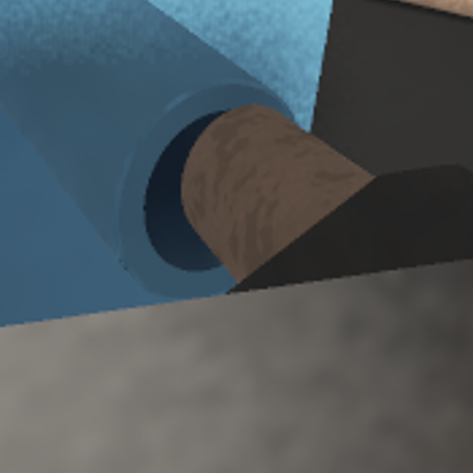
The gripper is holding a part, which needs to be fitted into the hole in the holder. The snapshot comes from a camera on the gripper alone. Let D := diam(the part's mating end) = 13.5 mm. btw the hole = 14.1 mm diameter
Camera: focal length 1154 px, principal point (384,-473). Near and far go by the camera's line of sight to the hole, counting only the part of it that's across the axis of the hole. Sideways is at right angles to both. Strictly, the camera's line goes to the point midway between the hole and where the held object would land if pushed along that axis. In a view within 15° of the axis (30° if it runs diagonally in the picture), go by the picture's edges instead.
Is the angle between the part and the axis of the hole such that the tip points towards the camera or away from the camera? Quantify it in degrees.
Away, 0.2°
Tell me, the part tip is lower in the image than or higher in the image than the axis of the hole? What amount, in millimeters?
Higher, 2.5 mm
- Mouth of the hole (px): (215,189)
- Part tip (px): (241,172)
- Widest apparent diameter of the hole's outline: 171 px
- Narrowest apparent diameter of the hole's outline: 126 px
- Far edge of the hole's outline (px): (261,232)
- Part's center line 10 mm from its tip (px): (290,217)
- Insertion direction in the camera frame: [-0.54, 0.08, 0.84]
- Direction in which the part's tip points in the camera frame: [-0.53, 0.08, 0.84]
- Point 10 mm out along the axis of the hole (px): (262,235)
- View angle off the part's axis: 34.1°
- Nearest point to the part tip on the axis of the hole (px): (221,195)
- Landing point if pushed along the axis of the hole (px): (235,167)
